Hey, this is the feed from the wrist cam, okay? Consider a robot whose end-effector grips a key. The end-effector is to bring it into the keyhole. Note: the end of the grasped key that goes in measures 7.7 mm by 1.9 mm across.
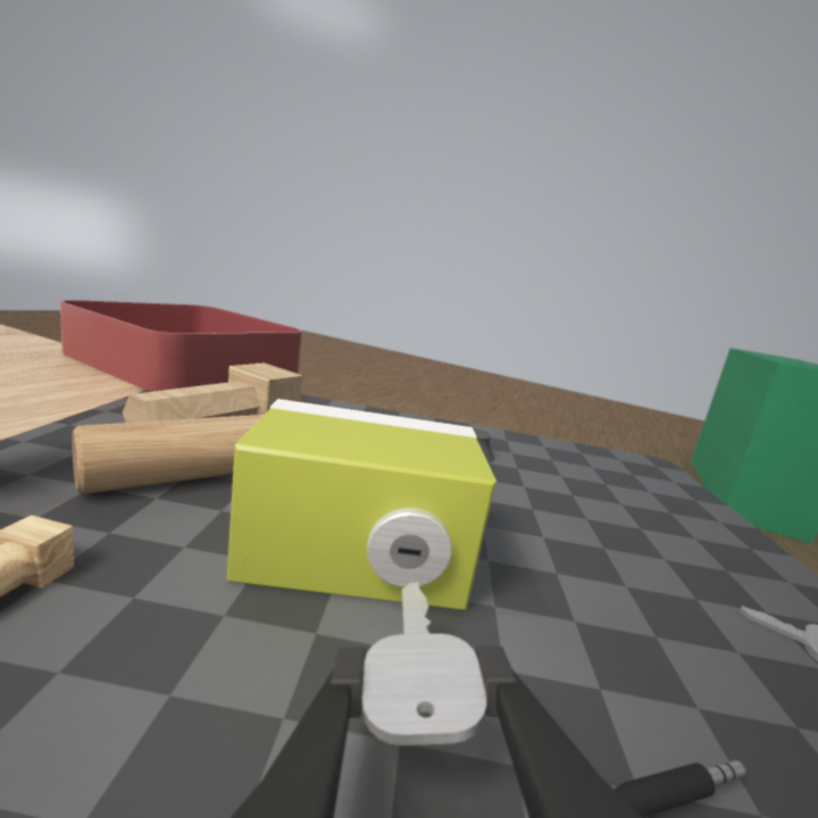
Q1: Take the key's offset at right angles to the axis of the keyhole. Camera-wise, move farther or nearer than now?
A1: Nearer
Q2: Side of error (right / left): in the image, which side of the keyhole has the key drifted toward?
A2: Right
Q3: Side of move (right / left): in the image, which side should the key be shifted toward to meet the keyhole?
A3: Left
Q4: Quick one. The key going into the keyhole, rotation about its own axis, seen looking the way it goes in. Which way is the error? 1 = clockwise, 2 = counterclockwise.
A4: 2
